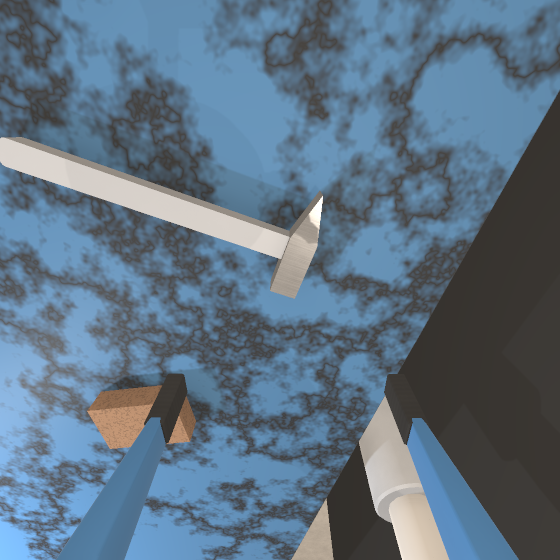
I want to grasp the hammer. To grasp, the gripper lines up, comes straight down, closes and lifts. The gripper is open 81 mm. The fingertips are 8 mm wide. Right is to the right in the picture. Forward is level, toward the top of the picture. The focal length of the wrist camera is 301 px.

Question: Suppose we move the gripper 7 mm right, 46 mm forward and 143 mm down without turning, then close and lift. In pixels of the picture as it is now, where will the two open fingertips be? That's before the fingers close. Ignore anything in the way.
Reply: (241, 200) and (347, 199)

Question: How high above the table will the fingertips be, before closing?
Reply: 7 mm

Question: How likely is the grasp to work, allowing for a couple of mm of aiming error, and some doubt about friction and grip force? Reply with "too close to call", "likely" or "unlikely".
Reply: too close to call
